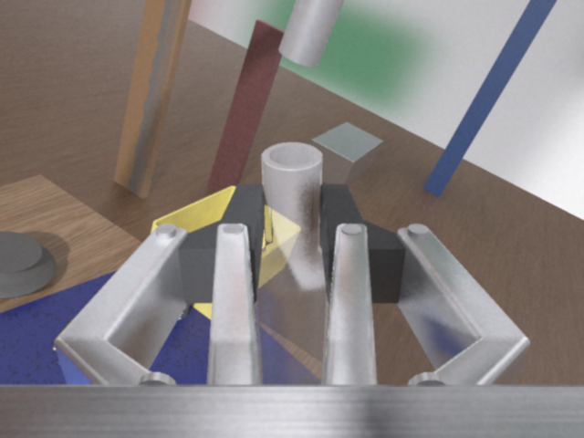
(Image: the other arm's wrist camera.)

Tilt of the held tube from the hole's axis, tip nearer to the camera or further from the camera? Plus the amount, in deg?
further, 2.3°

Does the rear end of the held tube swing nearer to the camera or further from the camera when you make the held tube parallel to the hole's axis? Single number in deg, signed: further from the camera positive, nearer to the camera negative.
+2.3

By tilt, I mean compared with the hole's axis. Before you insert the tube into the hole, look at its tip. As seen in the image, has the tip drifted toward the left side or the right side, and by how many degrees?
The left side, 20.7 degrees

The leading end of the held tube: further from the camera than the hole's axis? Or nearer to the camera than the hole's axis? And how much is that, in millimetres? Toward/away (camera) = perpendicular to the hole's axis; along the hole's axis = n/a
nearer, 0.3 mm

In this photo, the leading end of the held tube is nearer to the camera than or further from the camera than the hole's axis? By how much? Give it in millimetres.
nearer, 0.3 mm

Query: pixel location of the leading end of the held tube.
[298, 56]

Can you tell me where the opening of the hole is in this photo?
[291, 154]

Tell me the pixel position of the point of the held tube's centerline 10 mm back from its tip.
[313, 17]

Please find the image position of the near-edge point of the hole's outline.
[291, 165]

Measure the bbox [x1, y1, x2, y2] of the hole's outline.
[269, 145, 314, 165]

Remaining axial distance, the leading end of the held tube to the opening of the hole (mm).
27.2 mm

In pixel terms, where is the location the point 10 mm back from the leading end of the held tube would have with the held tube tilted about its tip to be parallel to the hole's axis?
[298, 13]

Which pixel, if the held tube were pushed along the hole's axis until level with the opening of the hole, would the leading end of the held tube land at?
[297, 155]
